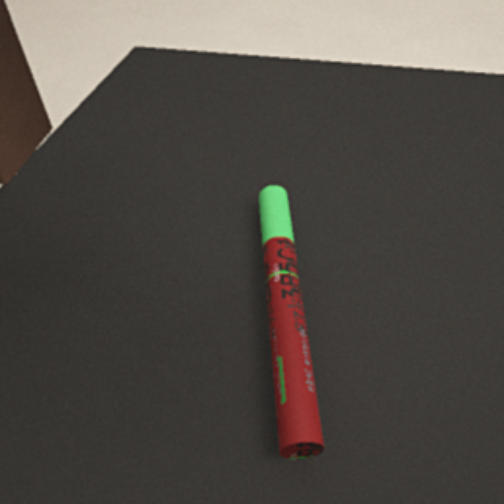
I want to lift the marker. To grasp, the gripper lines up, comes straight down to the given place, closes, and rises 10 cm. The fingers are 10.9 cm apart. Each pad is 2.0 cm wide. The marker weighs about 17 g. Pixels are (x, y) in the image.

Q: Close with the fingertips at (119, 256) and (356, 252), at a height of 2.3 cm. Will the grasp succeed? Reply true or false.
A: false
